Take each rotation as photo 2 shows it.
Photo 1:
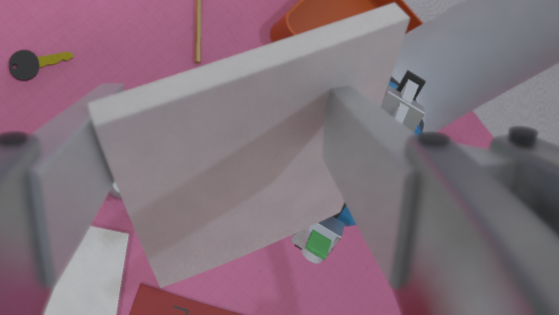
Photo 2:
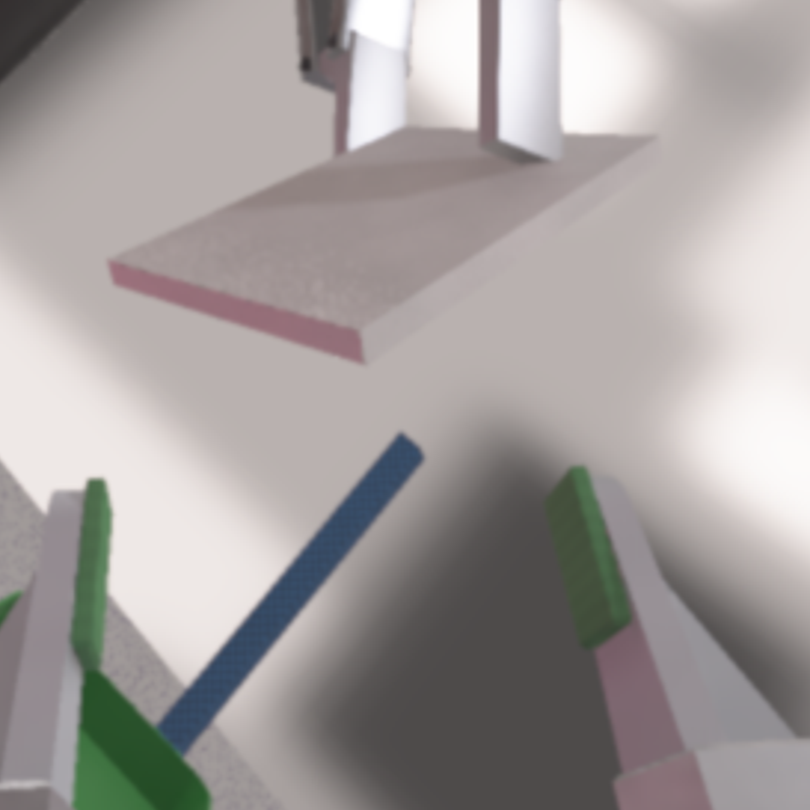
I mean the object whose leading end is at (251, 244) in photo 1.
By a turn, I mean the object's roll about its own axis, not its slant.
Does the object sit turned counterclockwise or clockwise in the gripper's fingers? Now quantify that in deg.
Clockwise, 24°
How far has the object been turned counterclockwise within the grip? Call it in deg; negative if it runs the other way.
-24
